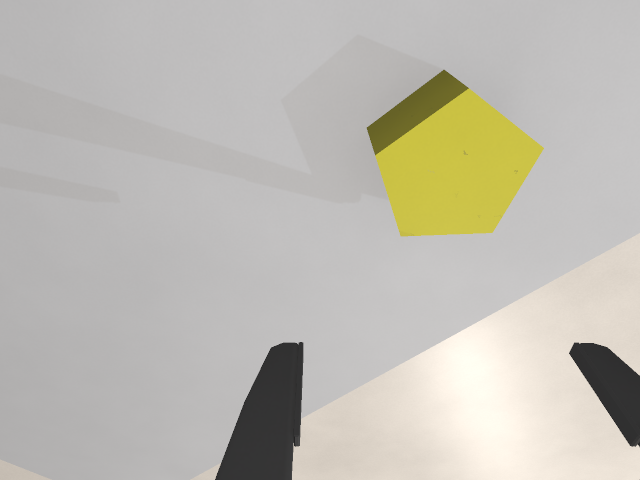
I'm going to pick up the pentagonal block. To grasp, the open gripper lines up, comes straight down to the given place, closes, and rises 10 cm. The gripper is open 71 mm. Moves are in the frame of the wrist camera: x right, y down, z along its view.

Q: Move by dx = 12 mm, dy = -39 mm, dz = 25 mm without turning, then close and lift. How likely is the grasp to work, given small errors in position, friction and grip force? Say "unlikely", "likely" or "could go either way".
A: could go either way
